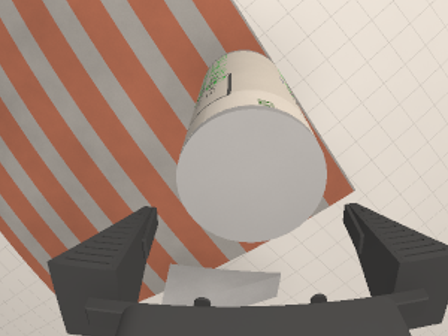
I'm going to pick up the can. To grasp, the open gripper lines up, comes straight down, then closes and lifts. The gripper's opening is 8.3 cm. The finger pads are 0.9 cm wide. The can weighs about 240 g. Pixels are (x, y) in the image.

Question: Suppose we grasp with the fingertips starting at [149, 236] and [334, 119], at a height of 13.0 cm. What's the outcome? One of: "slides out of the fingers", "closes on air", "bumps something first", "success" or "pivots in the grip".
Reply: success
